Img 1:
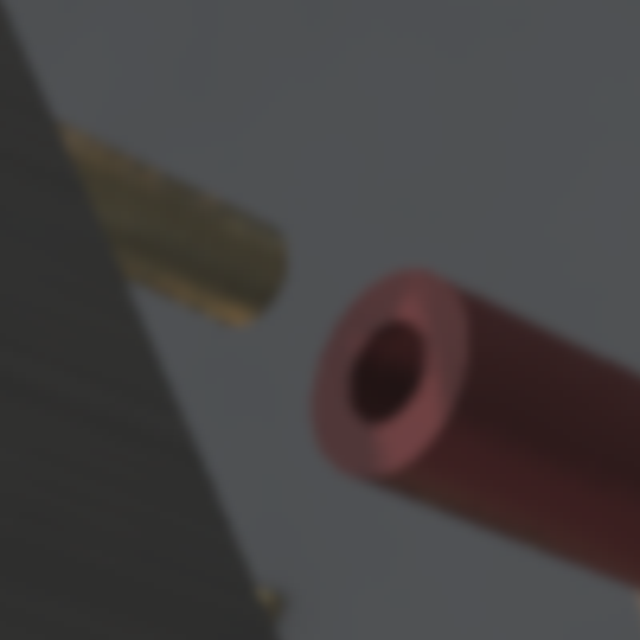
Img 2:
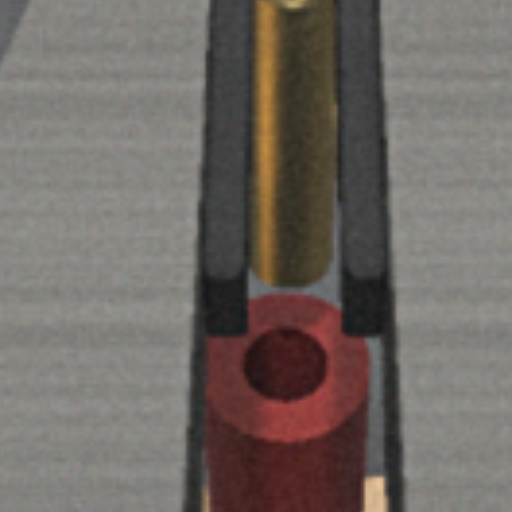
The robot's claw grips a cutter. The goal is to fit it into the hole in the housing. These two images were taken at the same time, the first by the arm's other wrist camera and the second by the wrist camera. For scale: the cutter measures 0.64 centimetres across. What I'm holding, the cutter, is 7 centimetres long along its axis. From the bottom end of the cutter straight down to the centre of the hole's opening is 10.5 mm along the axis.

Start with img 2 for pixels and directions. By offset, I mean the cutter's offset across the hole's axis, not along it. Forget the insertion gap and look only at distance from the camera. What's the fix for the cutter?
Move it toward the camera.
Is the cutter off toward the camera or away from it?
away
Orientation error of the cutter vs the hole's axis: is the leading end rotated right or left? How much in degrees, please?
left, 1 degree
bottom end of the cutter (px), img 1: (257, 278)
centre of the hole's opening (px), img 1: (387, 372)
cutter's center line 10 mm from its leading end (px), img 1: (127, 217)
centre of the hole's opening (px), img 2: (285, 364)
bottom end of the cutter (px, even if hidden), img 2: (289, 258)
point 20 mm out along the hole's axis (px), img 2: (284, 208)
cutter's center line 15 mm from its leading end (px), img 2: (291, 130)
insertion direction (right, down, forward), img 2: [0.00, 0.70, 0.72]
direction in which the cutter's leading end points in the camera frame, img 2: [-0.01, 0.70, 0.72]
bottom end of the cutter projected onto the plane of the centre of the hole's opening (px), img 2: (289, 336)
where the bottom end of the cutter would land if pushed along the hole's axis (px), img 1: (383, 336)
